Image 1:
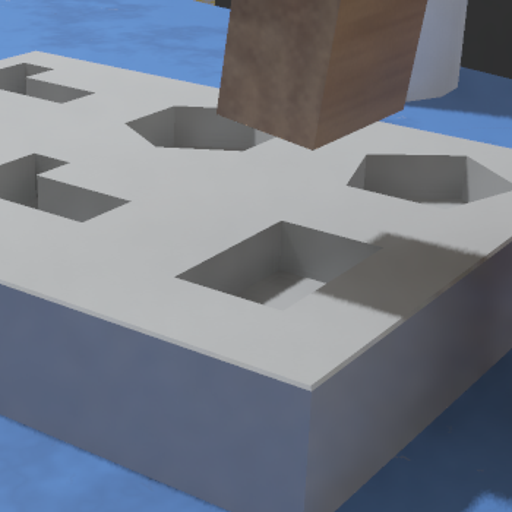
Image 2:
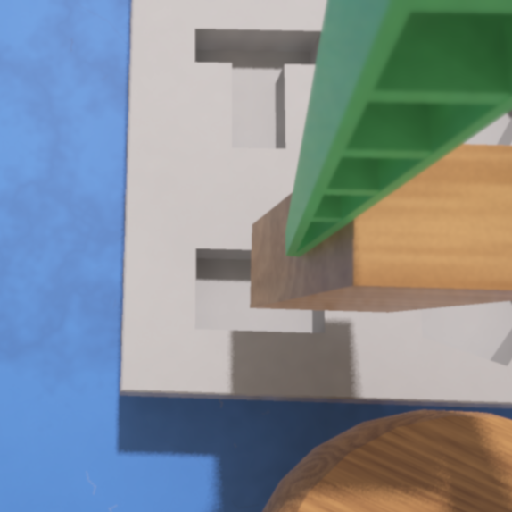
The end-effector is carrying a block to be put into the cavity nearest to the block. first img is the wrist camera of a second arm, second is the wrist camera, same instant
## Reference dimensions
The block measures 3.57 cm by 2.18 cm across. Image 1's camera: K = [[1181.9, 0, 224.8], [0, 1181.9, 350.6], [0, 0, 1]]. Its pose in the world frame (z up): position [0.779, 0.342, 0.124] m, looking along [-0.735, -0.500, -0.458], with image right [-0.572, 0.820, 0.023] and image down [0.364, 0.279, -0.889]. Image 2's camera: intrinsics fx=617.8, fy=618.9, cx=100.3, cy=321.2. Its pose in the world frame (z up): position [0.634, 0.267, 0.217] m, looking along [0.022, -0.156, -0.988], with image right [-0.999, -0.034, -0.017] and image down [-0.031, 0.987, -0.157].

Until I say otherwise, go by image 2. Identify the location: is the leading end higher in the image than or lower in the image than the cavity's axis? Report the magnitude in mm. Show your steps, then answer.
Leading end at [319, 268], cavity at [259, 290]
Gap along the axis ≈ 29.0 mm
Pushed straight in, it lands at [288, 291]
Its miss has a component of 1.4 px toward the bottom of the picture
Scale that way ≈ 3.21 px/mm
Offset = 1.4 / 3.21 = 0.4 mm
Answer: Lower, 0.4 mm
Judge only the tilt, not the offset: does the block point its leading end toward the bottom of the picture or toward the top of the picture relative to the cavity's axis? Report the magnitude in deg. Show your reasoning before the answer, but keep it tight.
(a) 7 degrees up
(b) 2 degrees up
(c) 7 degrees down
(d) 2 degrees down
Leading end at [319, 268]
50 mm back along its center line: [414, 236]
If it were straight, that would be at [412, 201]
The difference has a component of 34.7 px toward the bottom of the picture
At about 5.38 px/mm, that's 34.7 / 5.38 = 6.4 mm
Its back end leans asin(6.4 / 50) = 7° that way, so its leading end points toward the top of the picture
Answer: a
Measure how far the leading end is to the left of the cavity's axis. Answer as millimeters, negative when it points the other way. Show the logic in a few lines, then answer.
Leading end at [319, 268], cavity at [259, 290]
Gap along the axis ≈ 29.0 mm
Pushed straight in, it lands at [288, 291]
Its miss has a component of 28.5 px to the right
Scale that way ≈ 3.28 px/mm
Offset = 28.5 / 3.28 = 8.7 mm
Answer: -8.7
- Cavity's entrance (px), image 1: [282, 261]
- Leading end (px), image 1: [313, 112]
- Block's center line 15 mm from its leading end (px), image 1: [326, 37]
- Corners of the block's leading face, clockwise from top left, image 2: [251, 224], [389, 228], [388, 312], [249, 308]
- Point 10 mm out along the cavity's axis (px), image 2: [267, 282]
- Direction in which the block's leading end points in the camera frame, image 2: [0.01, 0.03, 1.00]
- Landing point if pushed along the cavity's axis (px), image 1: [305, 249]
